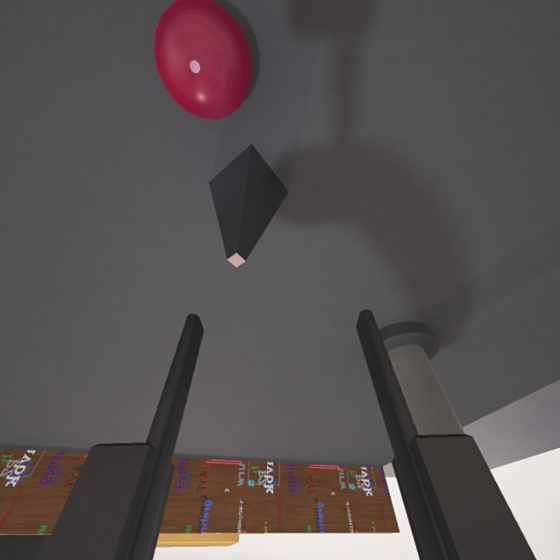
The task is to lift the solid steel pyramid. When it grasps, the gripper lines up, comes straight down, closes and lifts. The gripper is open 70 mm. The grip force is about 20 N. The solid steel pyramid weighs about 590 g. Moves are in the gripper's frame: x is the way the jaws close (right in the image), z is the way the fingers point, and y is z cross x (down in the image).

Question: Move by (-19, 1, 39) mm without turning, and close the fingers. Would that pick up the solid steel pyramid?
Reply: No

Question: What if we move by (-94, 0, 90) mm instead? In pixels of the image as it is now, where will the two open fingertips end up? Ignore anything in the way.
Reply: (96, 226) and (194, 223)

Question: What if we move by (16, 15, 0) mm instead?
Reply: (240, 341) and (383, 337)

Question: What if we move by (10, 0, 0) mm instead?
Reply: (223, 322) and (378, 318)

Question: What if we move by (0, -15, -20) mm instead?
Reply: (181, 341) and (378, 336)

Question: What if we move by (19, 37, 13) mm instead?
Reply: (253, 344) and (372, 341)

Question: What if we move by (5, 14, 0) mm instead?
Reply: (218, 340) and (361, 337)

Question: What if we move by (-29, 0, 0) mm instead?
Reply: (137, 324) and (293, 320)

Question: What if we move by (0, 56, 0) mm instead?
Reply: (222, 382) and (339, 379)
